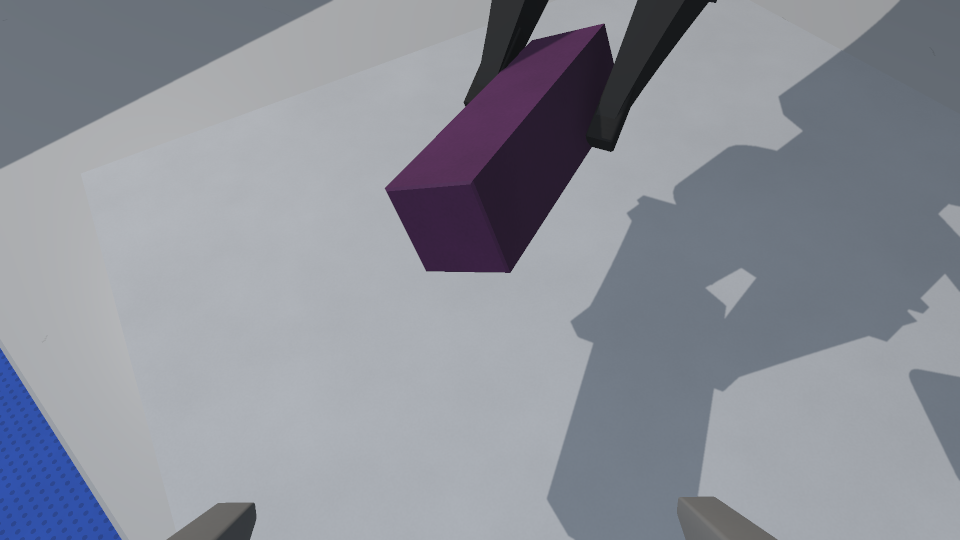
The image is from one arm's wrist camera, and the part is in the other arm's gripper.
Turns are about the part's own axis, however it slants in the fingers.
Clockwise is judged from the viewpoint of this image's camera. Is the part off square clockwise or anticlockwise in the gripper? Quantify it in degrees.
Anticlockwise, 23.6°
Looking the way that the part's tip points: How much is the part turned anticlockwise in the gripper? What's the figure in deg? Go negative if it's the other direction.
-23.6
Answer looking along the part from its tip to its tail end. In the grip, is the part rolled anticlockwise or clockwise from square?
Anticlockwise
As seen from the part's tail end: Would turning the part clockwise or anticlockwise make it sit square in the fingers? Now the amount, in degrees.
Anticlockwise, 23.6°
